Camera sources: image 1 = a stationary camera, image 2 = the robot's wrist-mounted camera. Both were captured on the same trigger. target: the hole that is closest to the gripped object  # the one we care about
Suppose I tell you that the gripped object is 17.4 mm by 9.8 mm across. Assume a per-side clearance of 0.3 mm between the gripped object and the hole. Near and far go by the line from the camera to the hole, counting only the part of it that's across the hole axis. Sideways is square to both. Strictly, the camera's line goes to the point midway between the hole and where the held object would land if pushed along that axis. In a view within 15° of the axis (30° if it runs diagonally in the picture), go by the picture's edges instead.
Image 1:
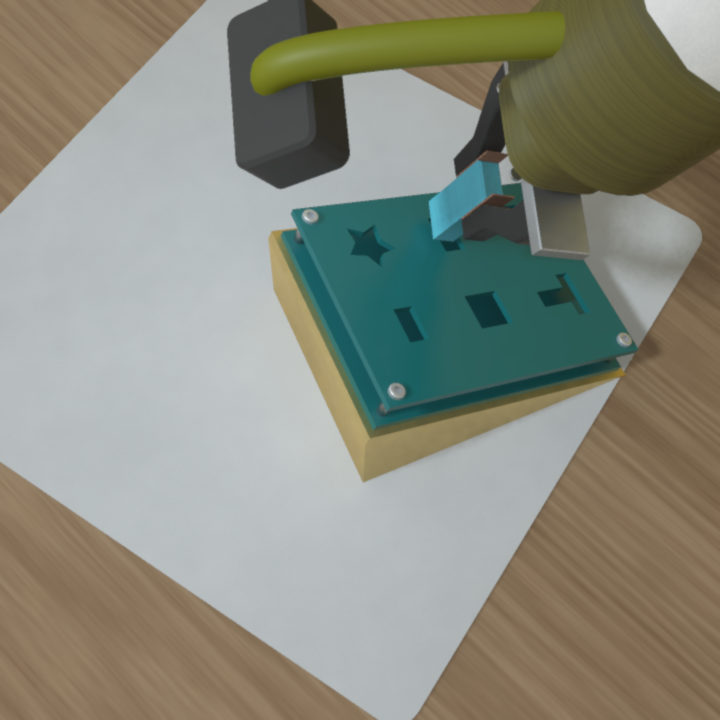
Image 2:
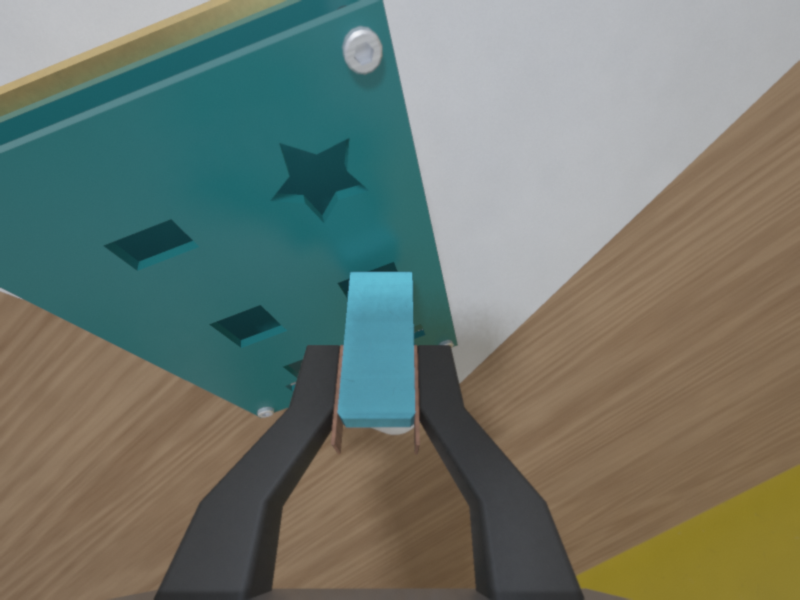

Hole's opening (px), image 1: x=446, y=233
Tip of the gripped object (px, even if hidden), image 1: x=439, y=222
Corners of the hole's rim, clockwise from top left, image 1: x=427, y=218, x=447, y=216, x=465, y=248, x=446, y=251
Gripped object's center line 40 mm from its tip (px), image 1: x=490, y=182
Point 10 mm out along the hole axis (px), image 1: x=456, y=218
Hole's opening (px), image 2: x=370, y=282
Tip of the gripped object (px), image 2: x=382, y=280
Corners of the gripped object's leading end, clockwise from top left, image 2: x=354, y=272, x=408, y=272, x=407, y=287, x=357, y=287
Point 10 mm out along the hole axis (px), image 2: x=378, y=307
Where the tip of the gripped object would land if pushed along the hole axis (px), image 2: x=379, y=271
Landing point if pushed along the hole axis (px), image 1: x=436, y=227

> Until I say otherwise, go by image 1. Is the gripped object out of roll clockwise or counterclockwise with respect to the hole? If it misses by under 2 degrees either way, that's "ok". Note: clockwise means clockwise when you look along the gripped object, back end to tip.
Clockwise

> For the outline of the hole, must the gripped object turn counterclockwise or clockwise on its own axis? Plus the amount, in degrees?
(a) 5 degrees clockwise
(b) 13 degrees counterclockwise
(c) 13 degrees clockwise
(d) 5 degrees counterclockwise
b

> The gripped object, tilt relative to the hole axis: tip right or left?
Left

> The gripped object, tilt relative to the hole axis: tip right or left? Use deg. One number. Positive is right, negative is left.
-12

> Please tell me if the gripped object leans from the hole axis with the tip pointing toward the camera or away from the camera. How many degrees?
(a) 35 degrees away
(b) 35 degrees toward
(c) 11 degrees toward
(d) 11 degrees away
d

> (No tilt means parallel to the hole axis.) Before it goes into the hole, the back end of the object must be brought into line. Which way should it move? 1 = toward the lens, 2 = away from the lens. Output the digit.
2

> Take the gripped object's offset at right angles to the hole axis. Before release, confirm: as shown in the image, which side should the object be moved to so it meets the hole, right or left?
Right
